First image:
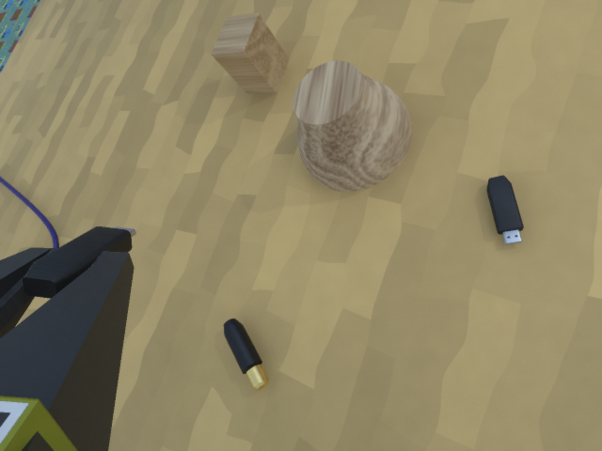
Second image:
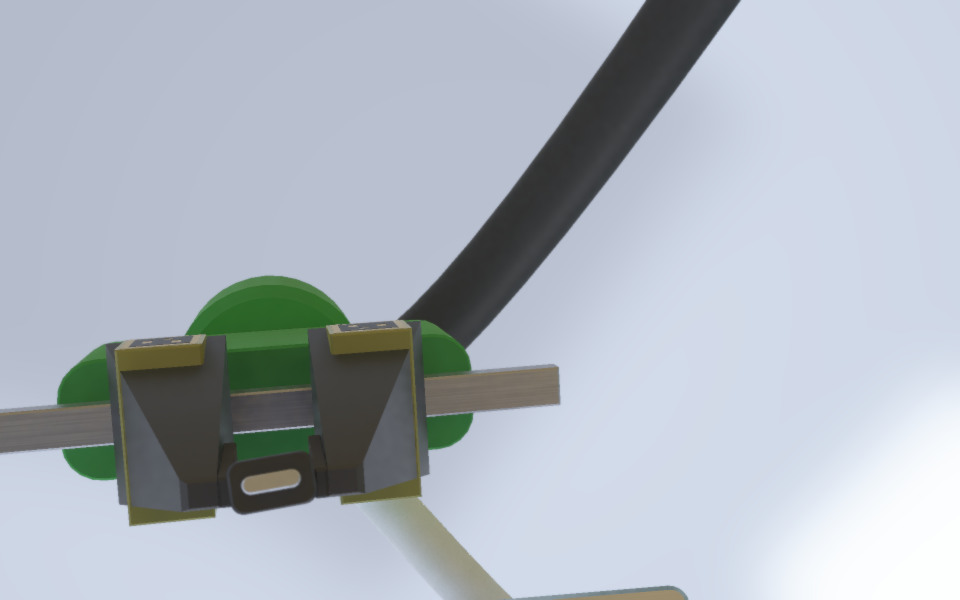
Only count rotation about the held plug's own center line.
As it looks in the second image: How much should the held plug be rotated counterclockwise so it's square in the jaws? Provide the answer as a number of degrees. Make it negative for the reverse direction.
-5
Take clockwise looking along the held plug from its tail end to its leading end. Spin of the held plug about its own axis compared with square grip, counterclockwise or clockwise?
Clockwise
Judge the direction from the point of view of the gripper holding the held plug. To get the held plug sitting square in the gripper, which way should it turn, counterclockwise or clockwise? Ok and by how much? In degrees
5° counterclockwise
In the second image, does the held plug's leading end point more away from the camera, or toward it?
Toward
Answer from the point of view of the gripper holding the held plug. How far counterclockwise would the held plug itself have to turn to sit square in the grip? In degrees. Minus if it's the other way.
5
